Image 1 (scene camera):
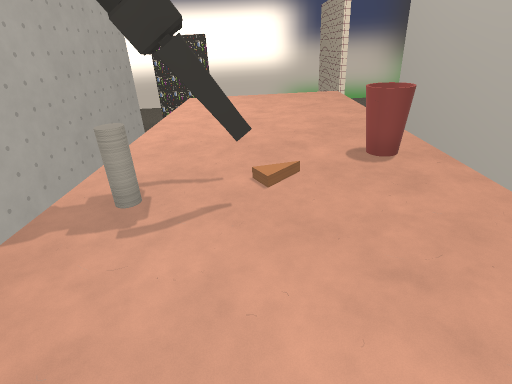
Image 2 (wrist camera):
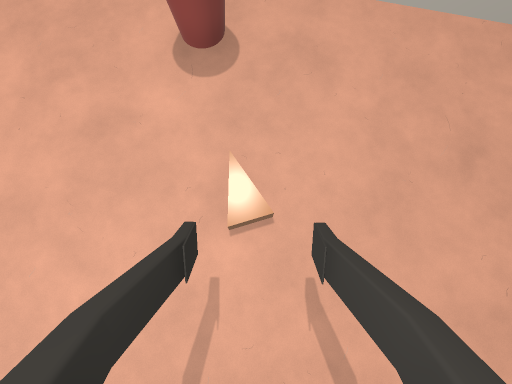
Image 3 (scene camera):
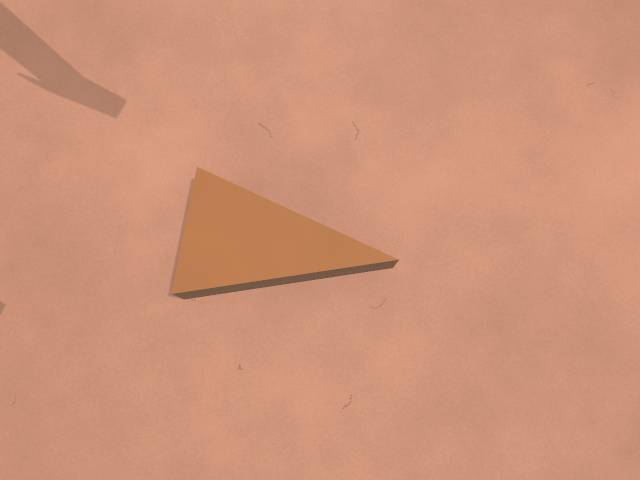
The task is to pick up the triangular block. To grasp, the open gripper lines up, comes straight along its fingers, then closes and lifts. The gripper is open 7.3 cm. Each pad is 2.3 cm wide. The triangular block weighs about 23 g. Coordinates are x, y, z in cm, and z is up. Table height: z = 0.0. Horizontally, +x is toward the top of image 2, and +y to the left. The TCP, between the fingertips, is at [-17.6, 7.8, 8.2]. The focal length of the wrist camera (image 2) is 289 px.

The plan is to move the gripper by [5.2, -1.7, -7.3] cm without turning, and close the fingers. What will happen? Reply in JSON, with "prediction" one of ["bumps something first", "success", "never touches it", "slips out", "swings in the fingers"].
{"prediction": "bumps something first"}

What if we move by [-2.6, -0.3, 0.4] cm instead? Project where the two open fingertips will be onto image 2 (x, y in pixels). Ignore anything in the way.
[197, 281] and [320, 282]

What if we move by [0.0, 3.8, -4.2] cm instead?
[157, 245] and [252, 246]

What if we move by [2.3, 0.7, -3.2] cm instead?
[197, 214] and [293, 214]

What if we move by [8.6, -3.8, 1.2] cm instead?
[257, 109] and [364, 109]
